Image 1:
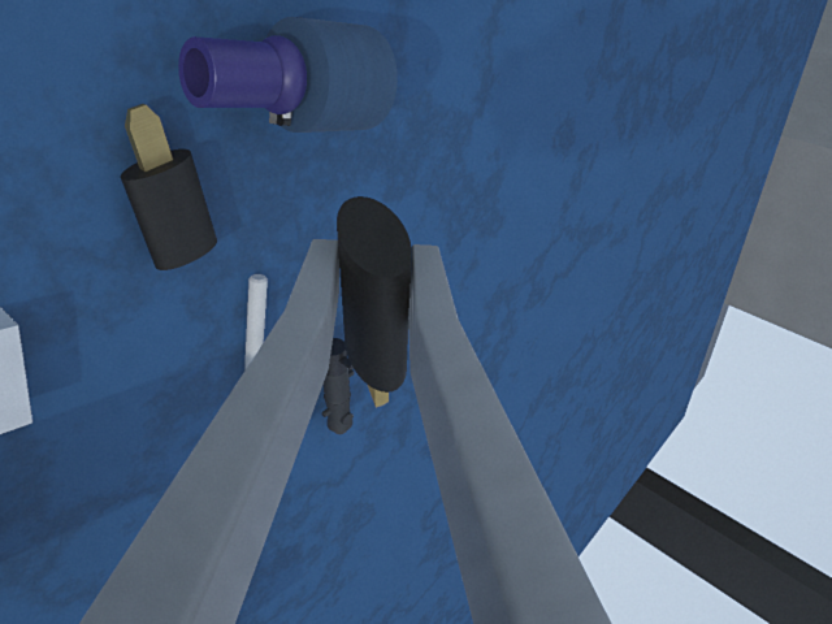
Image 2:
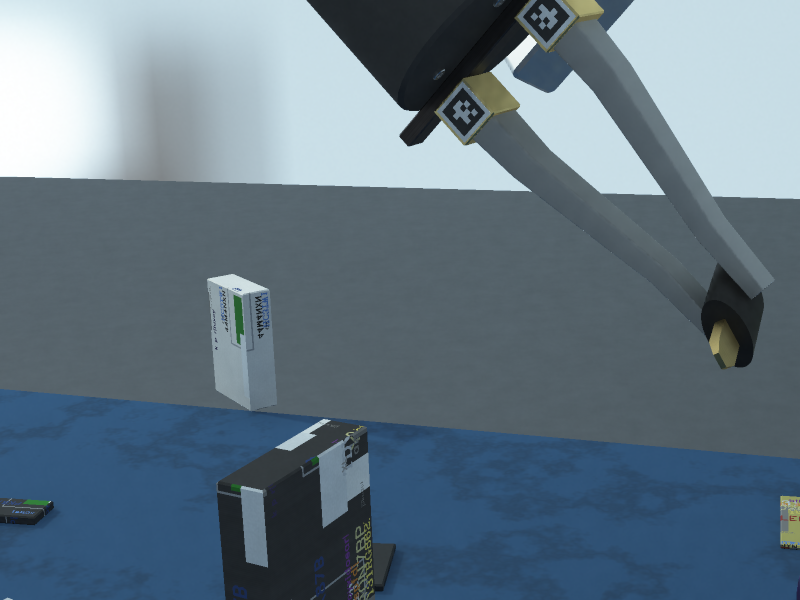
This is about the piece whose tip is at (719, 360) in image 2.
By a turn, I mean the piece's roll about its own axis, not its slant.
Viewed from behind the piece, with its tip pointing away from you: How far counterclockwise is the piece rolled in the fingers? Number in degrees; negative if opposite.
20

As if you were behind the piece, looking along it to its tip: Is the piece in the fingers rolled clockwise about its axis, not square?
No

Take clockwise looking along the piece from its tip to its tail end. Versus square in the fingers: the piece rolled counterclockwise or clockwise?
Clockwise
